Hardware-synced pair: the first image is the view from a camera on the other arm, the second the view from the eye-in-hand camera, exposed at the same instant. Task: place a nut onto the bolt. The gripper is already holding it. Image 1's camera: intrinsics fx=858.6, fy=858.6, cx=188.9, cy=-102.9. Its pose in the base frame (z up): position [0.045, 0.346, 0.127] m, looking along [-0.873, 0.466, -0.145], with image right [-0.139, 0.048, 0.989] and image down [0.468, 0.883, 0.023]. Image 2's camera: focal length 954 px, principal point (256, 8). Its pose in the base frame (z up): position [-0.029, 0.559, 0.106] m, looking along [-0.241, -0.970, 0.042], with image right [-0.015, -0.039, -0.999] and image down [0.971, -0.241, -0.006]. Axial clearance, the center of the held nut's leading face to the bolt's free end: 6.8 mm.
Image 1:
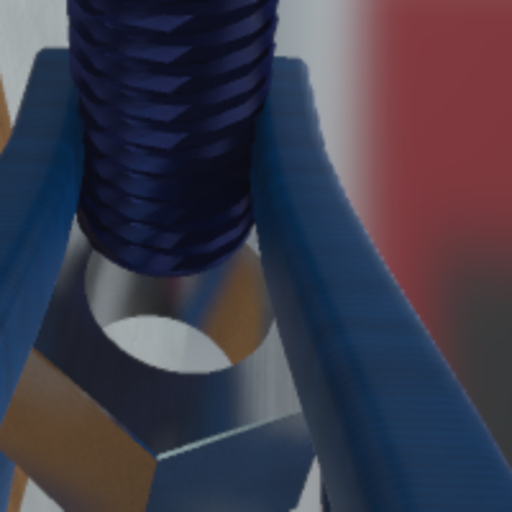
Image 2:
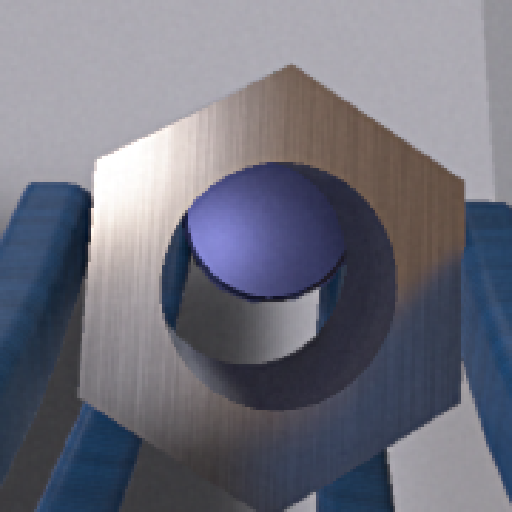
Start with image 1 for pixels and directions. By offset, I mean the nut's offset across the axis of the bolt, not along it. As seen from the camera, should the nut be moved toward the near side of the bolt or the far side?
far
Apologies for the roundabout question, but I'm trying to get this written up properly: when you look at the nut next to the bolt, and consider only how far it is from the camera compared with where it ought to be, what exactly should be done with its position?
Move it farther from the camera
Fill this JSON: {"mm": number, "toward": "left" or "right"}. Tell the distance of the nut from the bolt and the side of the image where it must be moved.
{"mm": 2.1, "toward": "left"}
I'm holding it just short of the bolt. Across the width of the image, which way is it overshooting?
To the right.
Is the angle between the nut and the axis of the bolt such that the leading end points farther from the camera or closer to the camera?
Farther
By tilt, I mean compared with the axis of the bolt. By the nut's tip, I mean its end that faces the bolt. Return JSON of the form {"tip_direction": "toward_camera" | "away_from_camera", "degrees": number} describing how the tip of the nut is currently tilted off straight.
{"tip_direction": "away_from_camera", "degrees": 5}
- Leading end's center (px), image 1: (181, 284)
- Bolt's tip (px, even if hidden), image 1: (167, 204)
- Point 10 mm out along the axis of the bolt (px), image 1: (166, 256)
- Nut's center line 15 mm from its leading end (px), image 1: (162, 365)
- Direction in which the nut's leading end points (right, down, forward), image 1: [0.17, -0.90, -0.40]
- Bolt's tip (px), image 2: (270, 209)
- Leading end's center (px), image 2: (249, 260)
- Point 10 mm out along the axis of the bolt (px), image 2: (275, 206)
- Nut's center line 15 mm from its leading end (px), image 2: (271, 276)
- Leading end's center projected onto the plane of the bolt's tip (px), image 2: (247, 259)
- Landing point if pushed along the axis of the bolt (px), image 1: (182, 247)
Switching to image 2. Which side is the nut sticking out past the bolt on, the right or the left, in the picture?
left
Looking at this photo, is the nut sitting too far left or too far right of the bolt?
It's sitting too far left.
